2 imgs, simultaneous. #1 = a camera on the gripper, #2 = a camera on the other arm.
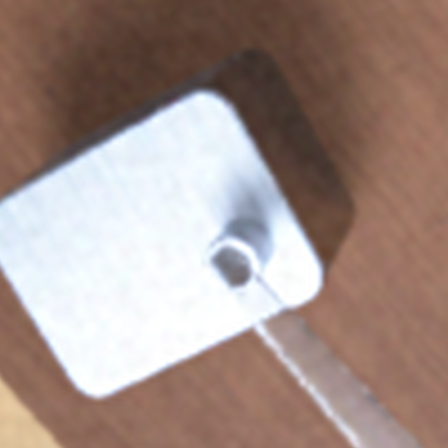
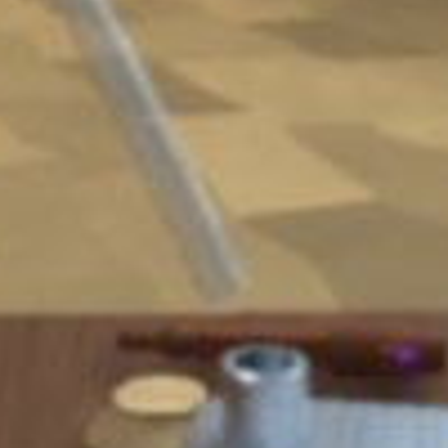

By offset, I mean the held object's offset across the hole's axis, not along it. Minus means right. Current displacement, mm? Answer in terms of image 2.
5.6 mm
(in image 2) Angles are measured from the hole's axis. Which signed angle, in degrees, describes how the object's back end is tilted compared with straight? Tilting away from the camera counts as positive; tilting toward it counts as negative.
+20°
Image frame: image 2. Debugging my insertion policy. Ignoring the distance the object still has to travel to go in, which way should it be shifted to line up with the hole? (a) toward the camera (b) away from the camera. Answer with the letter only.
b
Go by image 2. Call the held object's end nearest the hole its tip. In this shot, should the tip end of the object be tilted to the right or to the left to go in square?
It should be tilted to the left.
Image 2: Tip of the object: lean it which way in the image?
Left
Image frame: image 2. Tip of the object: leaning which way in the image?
Right
